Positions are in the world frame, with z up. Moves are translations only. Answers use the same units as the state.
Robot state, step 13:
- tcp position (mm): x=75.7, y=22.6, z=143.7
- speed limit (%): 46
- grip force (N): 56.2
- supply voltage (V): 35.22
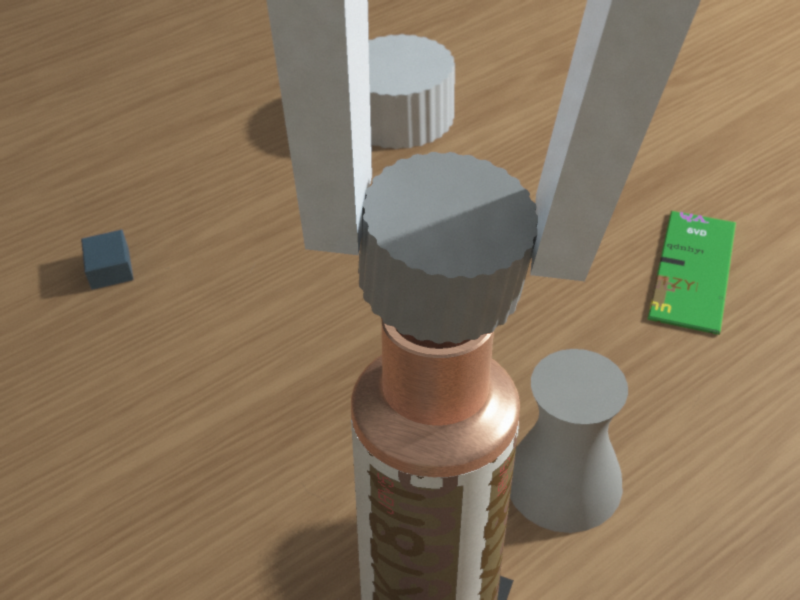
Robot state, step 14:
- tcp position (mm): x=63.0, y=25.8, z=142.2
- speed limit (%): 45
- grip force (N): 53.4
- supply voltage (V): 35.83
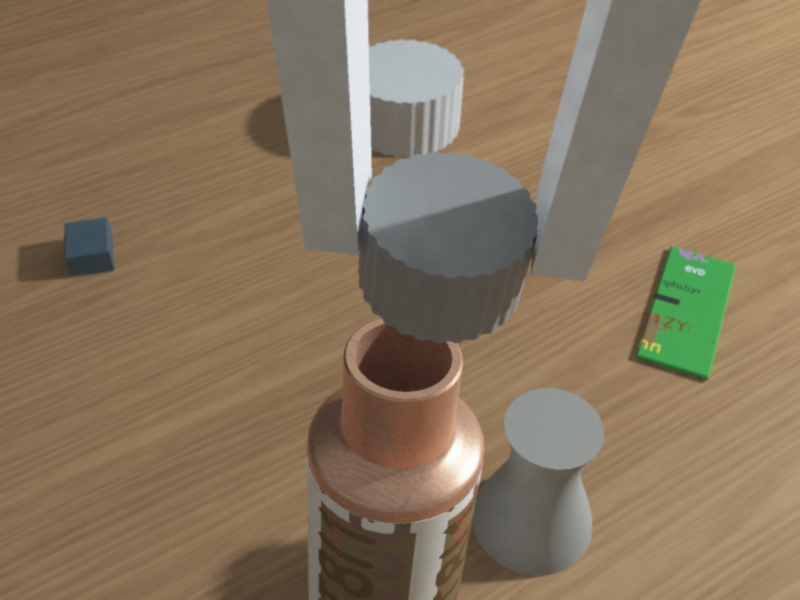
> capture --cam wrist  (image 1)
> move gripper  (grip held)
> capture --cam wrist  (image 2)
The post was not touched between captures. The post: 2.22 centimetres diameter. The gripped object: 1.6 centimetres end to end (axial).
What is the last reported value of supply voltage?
35.83 V

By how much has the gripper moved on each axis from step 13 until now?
x=-12.7, y=3.2, z=-1.5
